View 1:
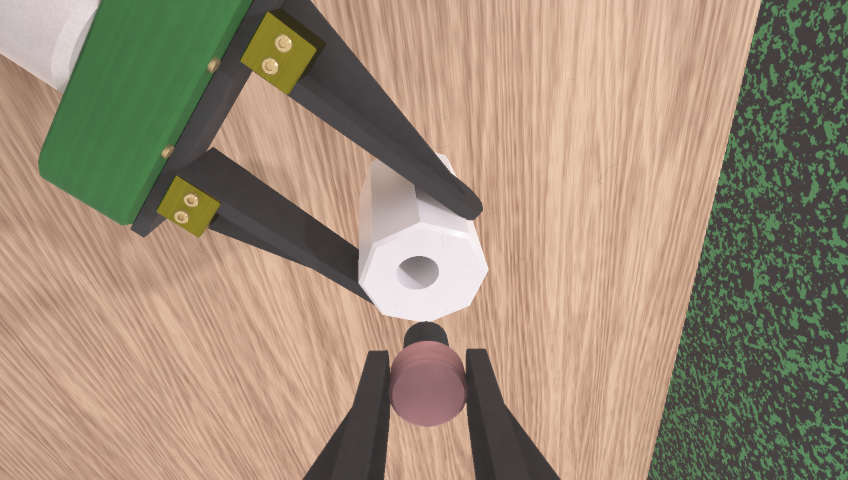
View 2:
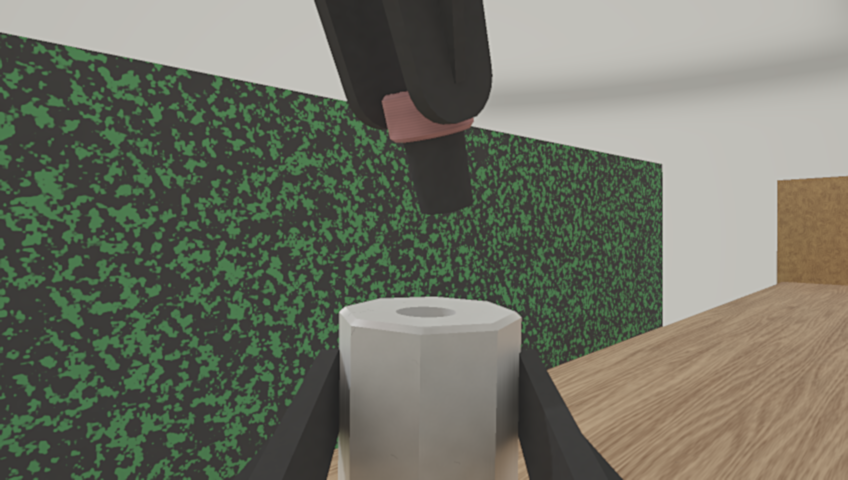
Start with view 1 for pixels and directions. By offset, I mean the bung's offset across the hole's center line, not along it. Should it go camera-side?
Yes.
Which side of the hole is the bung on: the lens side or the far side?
the far side
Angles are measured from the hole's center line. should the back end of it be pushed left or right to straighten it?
right
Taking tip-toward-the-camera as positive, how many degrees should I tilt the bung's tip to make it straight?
19 degrees
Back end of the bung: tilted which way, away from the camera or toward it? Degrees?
Toward the camera, 19°
